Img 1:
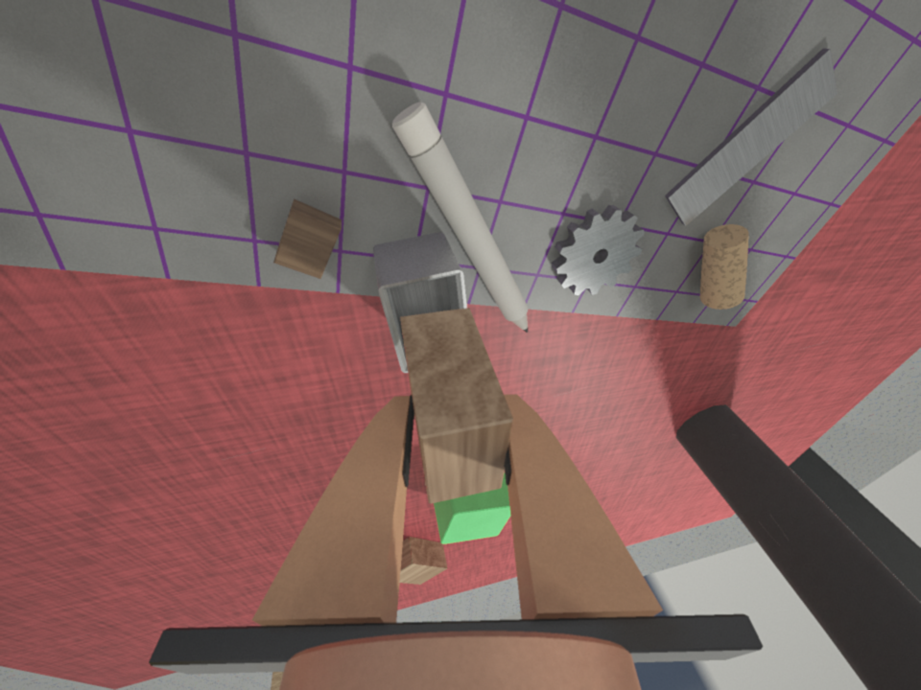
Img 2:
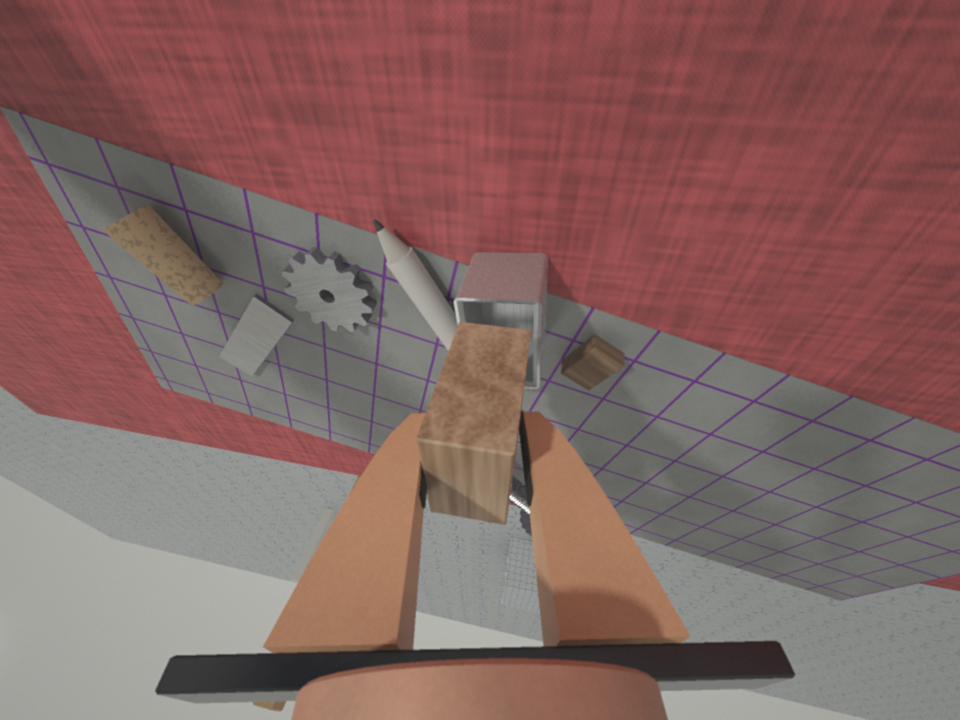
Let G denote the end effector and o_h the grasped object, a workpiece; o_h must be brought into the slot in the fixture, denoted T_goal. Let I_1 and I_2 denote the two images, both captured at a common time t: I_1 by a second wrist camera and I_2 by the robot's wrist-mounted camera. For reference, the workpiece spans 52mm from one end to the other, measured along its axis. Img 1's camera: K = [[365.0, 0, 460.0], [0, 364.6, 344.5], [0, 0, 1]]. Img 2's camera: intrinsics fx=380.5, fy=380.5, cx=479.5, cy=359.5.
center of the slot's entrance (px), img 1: (430, 326)
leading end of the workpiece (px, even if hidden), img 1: (437, 350)
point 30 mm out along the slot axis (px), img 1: (444, 375)
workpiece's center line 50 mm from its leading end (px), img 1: (465, 461)
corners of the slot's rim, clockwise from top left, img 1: (386, 291), (456, 276), (465, 354), (407, 368)
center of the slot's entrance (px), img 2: (499, 347)
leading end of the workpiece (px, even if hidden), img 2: (493, 366)
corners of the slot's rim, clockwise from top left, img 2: (461, 304), (533, 307), (533, 384), (473, 379)
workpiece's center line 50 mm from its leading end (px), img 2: (467, 481)
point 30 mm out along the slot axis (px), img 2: (486, 402)
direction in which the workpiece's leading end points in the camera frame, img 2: [0.18, -0.67, 0.72]
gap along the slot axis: 13.7 mm
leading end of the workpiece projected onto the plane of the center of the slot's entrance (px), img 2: (499, 343)
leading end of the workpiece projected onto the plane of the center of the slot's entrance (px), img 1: (431, 330)
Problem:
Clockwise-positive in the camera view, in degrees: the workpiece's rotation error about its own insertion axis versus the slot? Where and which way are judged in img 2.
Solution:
5°
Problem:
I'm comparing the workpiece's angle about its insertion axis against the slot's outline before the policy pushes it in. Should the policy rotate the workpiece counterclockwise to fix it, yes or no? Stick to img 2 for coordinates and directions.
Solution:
Yes.
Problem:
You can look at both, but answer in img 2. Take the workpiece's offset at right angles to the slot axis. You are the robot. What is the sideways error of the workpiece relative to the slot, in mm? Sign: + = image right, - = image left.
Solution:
-0.8 mm
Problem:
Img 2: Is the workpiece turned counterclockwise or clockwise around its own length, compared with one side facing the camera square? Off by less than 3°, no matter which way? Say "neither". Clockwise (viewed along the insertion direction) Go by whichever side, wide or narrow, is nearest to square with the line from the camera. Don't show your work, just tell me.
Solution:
counterclockwise
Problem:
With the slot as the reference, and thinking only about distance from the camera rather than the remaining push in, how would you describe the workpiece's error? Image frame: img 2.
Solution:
Closer to the camera than the target
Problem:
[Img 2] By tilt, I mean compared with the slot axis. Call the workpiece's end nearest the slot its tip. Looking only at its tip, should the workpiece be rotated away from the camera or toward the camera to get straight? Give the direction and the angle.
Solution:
Toward the camera, 2°
